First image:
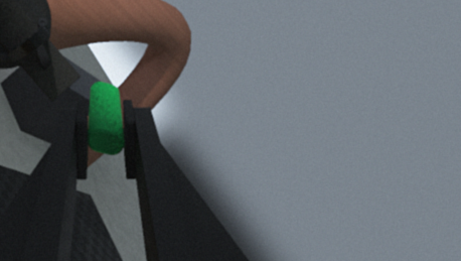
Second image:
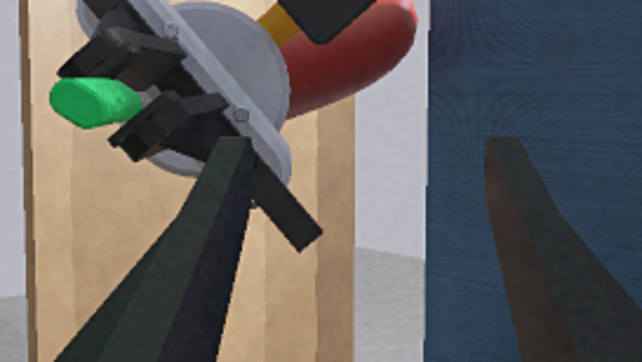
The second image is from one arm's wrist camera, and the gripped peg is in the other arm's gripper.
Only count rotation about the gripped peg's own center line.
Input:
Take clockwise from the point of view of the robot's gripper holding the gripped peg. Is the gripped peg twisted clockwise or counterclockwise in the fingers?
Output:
clockwise

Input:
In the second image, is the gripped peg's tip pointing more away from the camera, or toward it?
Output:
toward

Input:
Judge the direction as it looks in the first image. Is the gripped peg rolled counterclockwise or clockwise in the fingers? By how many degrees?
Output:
clockwise, 16.6°

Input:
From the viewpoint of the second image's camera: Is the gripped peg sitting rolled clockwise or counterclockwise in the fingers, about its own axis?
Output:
counterclockwise
